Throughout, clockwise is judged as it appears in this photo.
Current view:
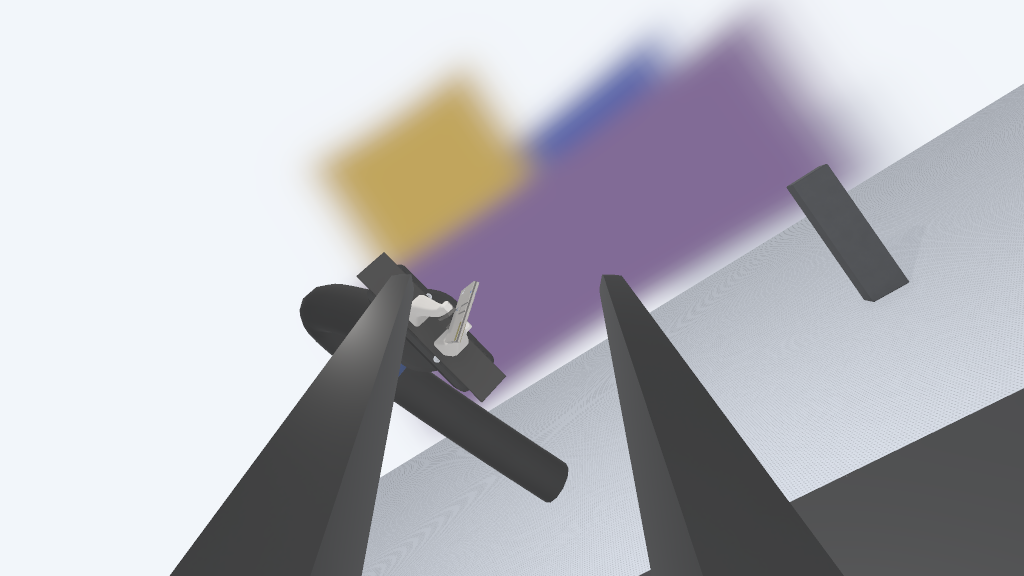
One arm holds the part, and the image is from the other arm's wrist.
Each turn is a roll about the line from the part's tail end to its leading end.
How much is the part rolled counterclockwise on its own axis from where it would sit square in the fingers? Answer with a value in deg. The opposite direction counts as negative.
27.2

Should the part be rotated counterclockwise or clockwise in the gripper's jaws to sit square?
clockwise
